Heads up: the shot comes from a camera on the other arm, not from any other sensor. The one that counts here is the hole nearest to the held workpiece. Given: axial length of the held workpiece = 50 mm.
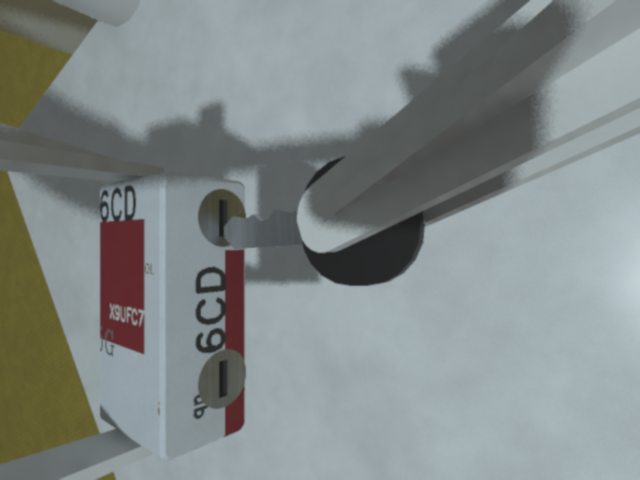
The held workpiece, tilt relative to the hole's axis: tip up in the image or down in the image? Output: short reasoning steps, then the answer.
Tip at (226, 232)
50 mm back along its center line: (420, 214)
If it were straight, that would be at (399, 228)
The difference has a component of 12.7 px up in the image
At about 5.4 px/mm, that's 12.7 / 5.4 = 2.4 mm
Its tail end leans asin(2.4 / 50) = 3° that way, so its tip points down in the image
Answer: Down
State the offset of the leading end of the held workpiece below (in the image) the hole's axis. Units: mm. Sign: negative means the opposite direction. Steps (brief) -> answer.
Tip at (226, 232), hole at (223, 218)
Gap along the axis ≈ 0.9 mm
Pushed straight in, it lands at (224, 232)
Its miss has a component of 14.2 px down in the image
Scale that way ≈ 3.94 px/mm
Offset = 14.2 / 3.94 = 3.6 mm
Answer: +3.6
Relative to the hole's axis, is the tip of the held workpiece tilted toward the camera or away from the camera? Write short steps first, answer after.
Tip at (226, 232)
50 mm back along its center line: (420, 214)
If it were straight, that would be at (399, 228)
The difference has a component of 26.4 px away from the camera
At about 2.7 px/mm, that's 26.4 / 2.7 = 9.8 mm
Its tail end leans asin(9.8 / 50) = 11° that way, so its tip points toward the camera
Answer: Toward
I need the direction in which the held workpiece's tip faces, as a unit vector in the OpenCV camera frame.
[-0.86, 0.06, 0.50]
